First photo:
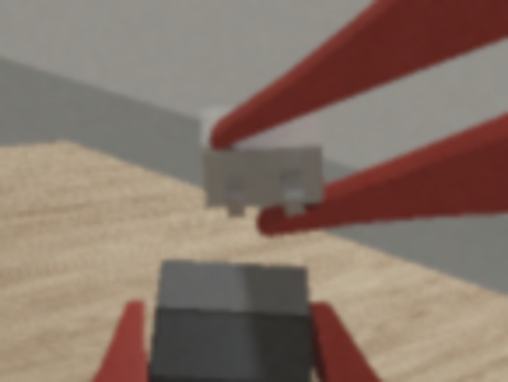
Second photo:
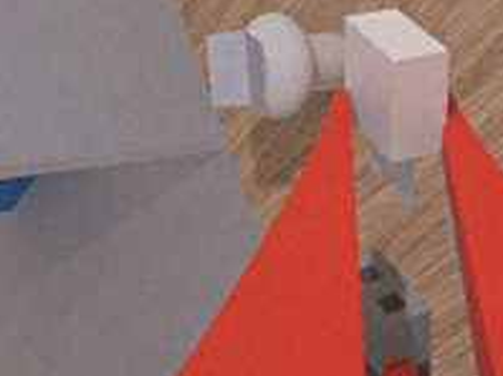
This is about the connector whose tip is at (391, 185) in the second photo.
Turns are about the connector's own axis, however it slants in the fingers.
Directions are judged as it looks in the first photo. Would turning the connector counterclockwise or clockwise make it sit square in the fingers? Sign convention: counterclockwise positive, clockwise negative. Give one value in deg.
22
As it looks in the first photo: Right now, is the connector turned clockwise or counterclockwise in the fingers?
clockwise
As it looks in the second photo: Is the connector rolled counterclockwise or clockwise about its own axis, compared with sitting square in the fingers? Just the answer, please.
counterclockwise
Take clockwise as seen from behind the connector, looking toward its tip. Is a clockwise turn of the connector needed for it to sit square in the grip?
yes
